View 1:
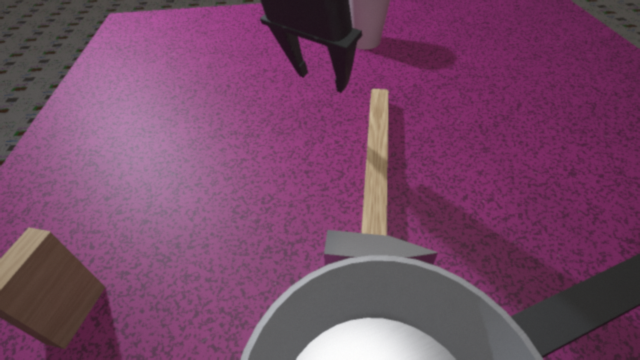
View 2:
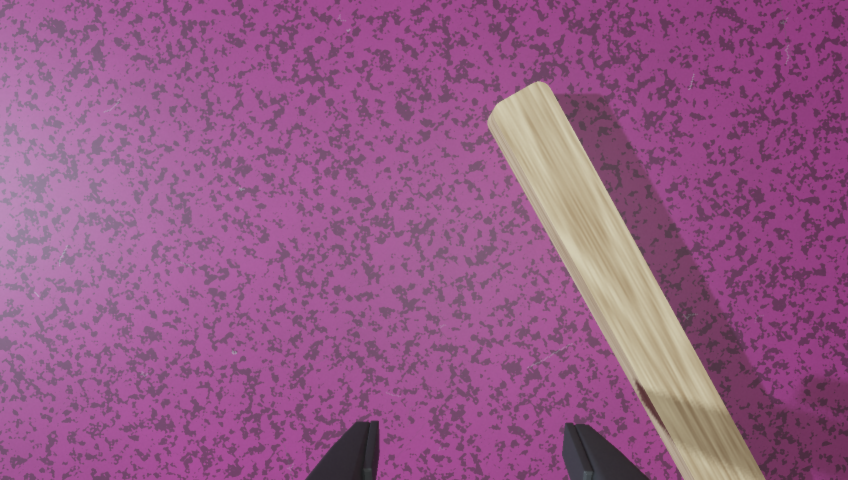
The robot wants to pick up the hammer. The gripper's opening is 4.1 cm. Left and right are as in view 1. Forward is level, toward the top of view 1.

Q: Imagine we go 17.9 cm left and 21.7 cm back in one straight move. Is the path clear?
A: No.
